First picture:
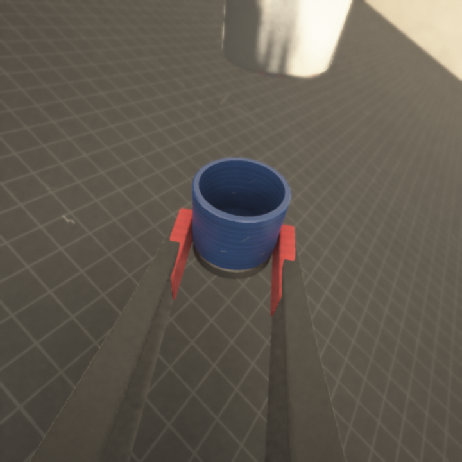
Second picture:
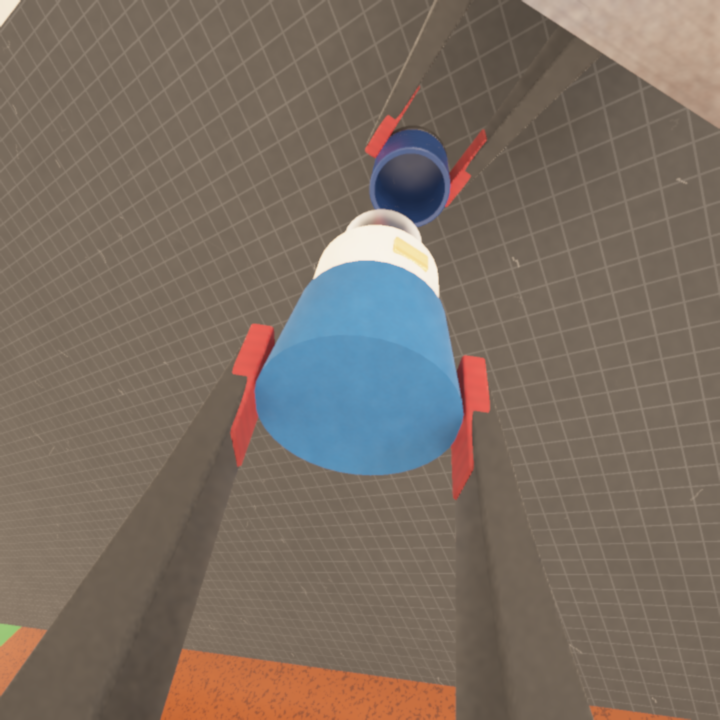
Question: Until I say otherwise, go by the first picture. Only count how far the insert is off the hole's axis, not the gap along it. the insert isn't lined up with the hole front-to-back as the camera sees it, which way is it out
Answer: back, away from the camera

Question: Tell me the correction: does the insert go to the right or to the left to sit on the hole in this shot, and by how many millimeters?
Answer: To the left, 2.6 millimeters
